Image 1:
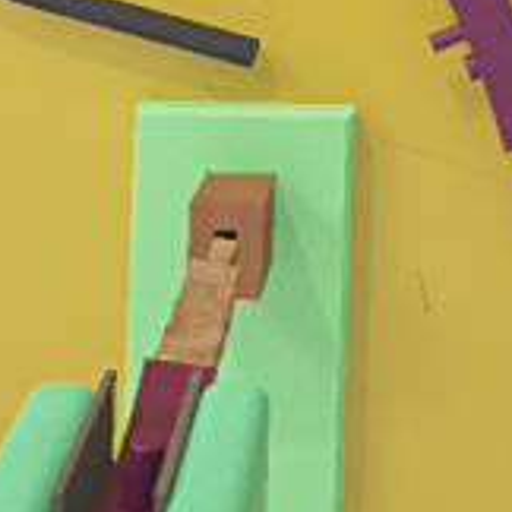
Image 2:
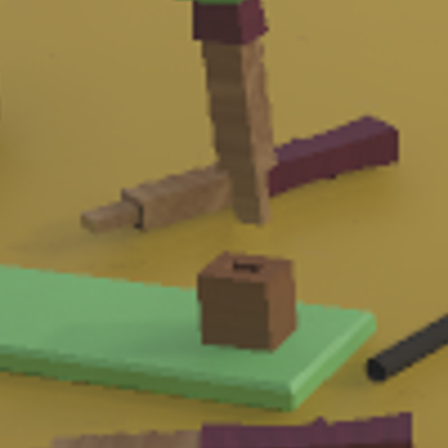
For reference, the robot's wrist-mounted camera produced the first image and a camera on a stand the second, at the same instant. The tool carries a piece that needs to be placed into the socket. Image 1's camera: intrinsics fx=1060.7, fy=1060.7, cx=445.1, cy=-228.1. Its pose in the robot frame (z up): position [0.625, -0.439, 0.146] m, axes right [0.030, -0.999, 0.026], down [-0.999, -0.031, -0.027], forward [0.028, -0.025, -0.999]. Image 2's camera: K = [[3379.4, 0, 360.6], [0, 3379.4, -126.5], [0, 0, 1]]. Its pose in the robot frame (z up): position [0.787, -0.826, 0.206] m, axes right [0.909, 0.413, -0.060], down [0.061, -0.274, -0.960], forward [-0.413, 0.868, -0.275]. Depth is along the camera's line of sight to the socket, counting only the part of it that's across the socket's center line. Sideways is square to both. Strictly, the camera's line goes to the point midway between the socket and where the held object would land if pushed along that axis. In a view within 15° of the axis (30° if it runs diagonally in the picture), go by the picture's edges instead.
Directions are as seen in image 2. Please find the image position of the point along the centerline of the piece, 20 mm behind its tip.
[237, 93]
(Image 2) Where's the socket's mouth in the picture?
[244, 267]
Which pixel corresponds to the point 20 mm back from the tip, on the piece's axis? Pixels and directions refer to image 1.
[189, 357]
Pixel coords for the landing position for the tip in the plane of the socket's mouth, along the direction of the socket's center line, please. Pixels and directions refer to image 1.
[233, 231]
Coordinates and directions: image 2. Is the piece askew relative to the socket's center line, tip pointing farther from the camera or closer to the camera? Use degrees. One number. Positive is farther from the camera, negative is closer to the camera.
1
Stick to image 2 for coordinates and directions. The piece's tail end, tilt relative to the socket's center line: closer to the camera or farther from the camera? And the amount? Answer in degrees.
1° closer
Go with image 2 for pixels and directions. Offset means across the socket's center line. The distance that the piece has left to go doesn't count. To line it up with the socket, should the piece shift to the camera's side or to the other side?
the other side
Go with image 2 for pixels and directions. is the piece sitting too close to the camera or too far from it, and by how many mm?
too close to the camera, 2.1 mm
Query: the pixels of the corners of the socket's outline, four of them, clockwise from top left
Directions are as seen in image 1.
[214, 230], [236, 231], [234, 273], [212, 273]
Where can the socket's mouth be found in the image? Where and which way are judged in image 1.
[224, 252]
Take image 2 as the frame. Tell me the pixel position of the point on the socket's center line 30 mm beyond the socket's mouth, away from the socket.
[230, 74]
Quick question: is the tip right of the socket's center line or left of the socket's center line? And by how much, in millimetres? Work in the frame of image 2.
1.8 mm right
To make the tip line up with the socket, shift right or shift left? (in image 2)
left
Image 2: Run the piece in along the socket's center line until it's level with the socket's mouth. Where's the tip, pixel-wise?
[257, 271]
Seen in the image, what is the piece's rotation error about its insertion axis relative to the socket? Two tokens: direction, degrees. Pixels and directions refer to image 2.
clockwise 9
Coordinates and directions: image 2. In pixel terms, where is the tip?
[253, 221]
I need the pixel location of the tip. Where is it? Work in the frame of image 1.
[221, 259]
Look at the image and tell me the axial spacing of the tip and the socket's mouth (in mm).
7.9
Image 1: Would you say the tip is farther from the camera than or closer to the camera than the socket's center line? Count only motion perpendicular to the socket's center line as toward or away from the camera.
closer
